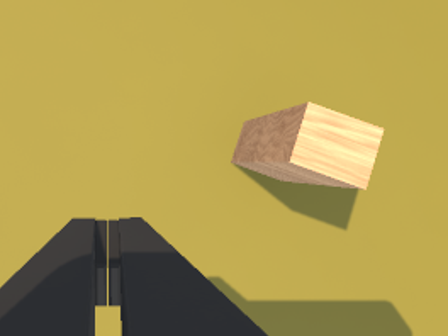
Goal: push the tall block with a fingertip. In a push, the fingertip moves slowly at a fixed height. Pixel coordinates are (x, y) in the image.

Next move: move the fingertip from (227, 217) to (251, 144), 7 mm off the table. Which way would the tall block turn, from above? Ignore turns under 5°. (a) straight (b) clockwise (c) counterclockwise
b
